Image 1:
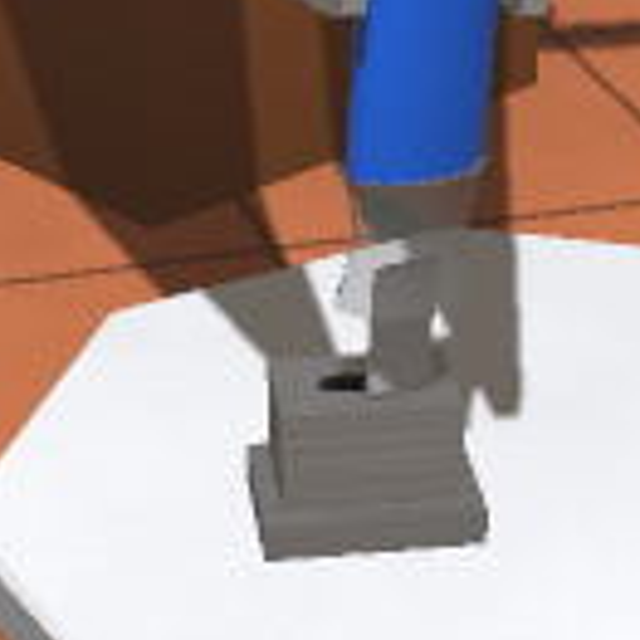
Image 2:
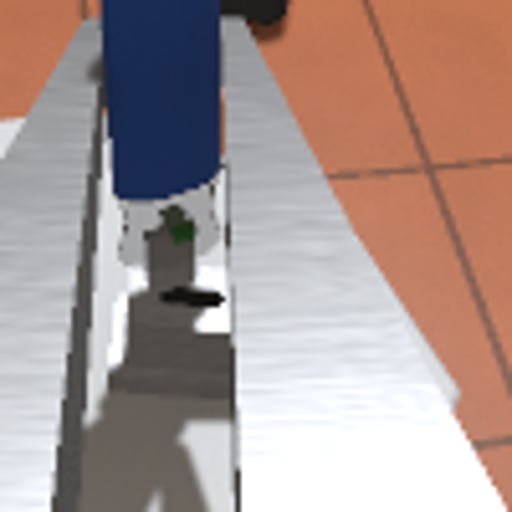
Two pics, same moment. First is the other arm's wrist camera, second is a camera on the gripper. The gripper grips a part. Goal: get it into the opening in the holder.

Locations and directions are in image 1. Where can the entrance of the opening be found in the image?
(364, 381)

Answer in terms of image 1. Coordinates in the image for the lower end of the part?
(396, 384)

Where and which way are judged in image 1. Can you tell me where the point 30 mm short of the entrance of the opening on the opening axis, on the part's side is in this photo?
(363, 74)

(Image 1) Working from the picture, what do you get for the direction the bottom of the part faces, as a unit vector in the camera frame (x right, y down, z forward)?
[-0.09, 0.88, 0.46]

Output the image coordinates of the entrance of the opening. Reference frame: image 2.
(191, 297)

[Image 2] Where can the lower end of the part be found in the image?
(172, 284)

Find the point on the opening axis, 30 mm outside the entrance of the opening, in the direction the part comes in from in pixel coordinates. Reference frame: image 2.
(206, 143)

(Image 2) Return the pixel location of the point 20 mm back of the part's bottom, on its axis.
(168, 186)

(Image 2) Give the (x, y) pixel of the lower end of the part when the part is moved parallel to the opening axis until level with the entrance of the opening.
(171, 286)

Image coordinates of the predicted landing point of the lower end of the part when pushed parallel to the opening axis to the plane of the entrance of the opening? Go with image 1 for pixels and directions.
(396, 387)

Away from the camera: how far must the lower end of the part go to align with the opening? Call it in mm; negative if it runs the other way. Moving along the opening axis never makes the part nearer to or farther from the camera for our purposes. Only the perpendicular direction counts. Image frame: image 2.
-1.6

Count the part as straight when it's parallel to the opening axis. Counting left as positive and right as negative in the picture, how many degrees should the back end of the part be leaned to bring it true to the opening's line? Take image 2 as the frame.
-4°

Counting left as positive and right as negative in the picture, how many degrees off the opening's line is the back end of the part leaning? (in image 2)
4°

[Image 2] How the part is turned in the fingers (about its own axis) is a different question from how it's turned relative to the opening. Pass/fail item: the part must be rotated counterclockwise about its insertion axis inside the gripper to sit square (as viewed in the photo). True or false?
False

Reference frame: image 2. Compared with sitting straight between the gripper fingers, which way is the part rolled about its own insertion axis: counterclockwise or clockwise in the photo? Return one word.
counterclockwise

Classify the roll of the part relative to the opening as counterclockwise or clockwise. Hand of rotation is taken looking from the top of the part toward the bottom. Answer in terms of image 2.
counterclockwise

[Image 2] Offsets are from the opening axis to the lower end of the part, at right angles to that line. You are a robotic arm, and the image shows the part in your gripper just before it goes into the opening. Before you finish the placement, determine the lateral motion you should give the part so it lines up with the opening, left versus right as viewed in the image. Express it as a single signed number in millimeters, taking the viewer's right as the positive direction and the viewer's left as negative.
+2.8 mm

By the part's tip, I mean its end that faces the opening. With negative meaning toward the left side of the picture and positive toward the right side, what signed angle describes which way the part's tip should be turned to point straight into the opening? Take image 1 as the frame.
+4°
